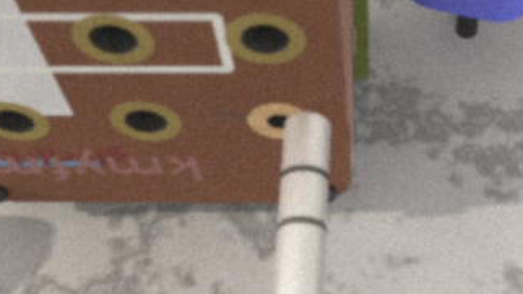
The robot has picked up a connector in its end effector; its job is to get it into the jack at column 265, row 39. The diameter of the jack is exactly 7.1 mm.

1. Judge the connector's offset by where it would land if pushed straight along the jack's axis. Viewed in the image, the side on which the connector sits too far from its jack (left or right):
Right
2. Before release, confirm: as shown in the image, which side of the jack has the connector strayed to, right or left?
Right
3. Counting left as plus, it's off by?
-7 mm
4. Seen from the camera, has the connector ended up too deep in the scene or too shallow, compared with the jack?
Too deep
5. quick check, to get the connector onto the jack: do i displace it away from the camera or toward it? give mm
toward the camera, 4 mm
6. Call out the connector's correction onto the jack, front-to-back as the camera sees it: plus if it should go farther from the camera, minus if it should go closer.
-4 mm
